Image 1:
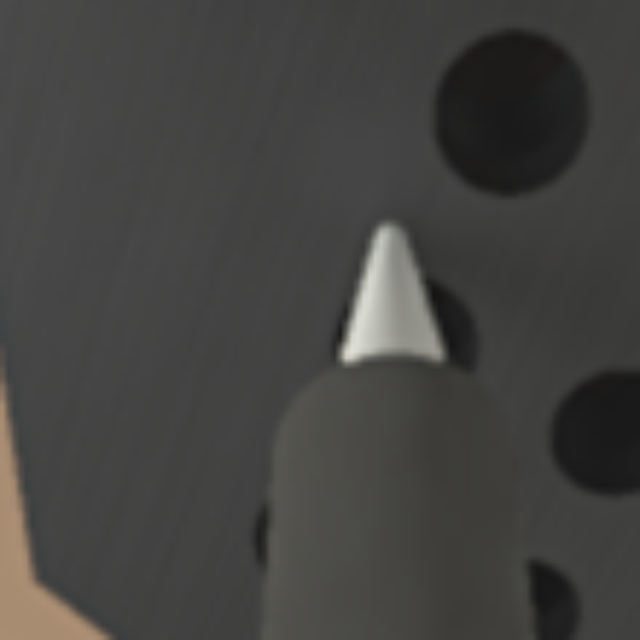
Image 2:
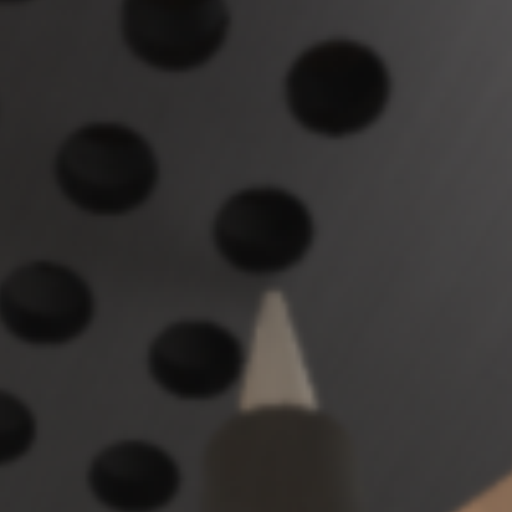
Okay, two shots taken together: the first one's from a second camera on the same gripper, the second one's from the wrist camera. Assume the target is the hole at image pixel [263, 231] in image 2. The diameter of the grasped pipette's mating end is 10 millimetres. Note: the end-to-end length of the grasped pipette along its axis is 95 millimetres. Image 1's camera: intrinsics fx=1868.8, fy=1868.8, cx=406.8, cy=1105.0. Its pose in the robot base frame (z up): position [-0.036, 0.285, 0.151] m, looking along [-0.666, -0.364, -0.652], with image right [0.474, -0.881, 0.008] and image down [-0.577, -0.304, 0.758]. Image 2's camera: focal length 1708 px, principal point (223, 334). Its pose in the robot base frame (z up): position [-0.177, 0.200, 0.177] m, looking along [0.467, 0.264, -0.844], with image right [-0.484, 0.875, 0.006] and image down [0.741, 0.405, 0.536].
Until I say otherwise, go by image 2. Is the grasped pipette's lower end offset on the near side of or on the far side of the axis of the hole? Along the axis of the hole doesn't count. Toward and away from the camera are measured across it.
Far side
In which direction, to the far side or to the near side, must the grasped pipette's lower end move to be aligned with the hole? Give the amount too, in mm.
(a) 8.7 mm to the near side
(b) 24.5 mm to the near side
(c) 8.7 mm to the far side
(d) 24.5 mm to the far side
a
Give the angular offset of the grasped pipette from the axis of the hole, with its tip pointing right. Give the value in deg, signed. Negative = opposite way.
0
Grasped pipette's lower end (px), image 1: (390, 238)
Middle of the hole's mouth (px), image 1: (407, 347)
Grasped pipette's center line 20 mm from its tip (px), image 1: (393, 372)
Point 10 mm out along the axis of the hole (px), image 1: (408, 413)
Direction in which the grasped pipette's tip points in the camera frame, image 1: [-0.01, -0.76, 0.65]
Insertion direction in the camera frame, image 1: [-0.01, -0.76, 0.65]
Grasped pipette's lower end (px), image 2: (272, 298)
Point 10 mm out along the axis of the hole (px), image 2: (265, 276)
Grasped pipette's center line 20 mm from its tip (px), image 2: (277, 397)
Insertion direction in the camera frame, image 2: [-0.01, -0.54, 0.84]
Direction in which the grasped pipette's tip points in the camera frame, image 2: [0.00, -0.54, 0.84]
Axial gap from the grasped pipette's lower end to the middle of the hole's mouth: 0.2 mm
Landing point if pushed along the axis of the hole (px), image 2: (272, 297)
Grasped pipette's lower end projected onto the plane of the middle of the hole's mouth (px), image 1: (390, 237)
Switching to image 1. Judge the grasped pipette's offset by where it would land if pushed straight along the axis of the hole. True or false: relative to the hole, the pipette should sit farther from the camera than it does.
True
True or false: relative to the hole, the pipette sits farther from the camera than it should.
False
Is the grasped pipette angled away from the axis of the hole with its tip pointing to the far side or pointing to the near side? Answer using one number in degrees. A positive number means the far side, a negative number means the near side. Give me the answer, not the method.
0
